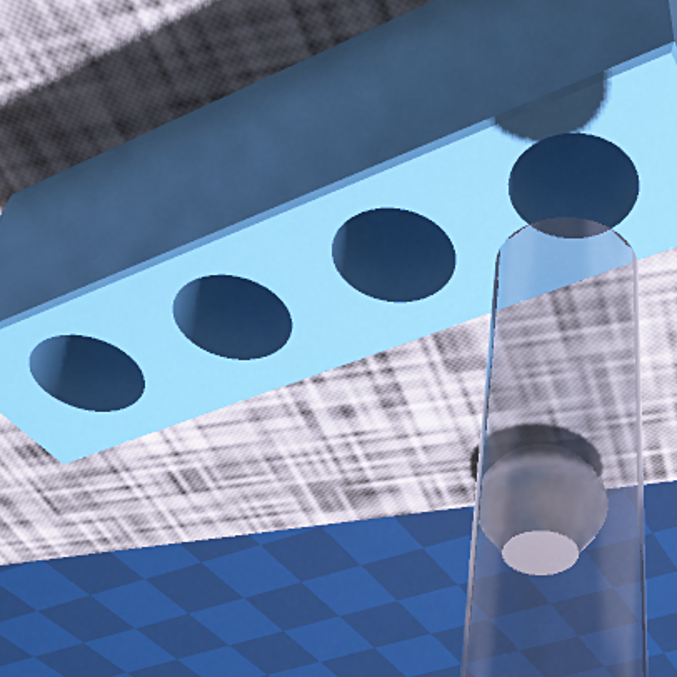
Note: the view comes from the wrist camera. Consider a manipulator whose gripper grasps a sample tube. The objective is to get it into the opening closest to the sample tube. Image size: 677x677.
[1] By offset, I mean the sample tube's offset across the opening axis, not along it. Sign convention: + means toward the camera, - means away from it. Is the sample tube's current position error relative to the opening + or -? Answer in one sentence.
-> The error is +.
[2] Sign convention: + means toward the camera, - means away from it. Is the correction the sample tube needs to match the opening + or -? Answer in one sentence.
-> The correction is -.
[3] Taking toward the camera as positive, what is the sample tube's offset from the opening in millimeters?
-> 8 mm
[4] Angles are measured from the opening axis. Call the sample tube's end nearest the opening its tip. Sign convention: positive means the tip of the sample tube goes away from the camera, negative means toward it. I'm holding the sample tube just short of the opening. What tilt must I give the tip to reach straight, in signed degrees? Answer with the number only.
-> 5
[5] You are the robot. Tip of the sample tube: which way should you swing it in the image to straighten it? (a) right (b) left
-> b
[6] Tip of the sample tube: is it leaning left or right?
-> Right.
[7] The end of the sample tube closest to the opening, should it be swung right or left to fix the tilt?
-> It should be swung left.
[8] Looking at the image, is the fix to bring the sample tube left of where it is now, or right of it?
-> The fix is to bring it right.
